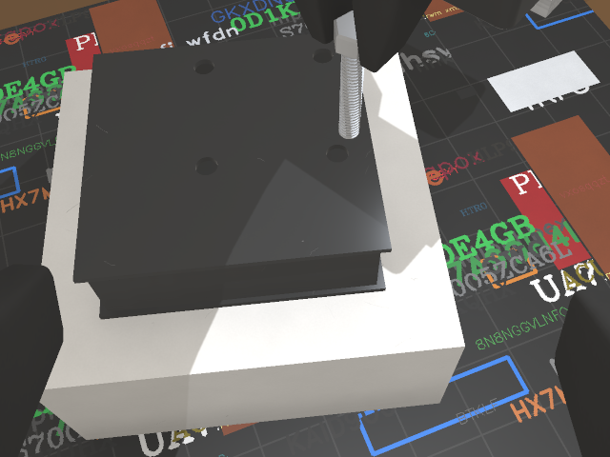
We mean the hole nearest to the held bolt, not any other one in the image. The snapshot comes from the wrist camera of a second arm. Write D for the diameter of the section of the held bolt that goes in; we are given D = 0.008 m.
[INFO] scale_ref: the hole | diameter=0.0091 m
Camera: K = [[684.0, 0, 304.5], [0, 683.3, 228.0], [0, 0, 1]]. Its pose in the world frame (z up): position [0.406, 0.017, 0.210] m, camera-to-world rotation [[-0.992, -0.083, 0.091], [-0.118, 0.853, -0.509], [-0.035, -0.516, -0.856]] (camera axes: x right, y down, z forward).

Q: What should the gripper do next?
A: Swing the held bolt's upper end 3° away from the camera, pivoting on its lower end. Shift the held bolt 4.4 mm left and 3.1 mm away from the camera. Then guide it straight in.
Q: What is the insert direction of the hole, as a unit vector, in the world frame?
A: [0.00, 0.00, -1.00]
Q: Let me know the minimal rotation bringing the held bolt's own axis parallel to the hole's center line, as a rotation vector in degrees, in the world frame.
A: [3, 1, 0]
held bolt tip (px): (349, 131)
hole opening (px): (337, 153)
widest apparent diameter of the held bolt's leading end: 20 px
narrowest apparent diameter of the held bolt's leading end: 16 px
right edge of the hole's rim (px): (348, 153)
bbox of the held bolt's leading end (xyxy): [338, 123, 359, 139]
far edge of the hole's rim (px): (337, 144)
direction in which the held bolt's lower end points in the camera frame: [0.02, 0.47, 0.88]
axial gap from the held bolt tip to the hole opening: 18.0 mm
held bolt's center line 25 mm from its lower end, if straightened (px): (350, 85)
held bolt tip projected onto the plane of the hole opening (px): (348, 159)
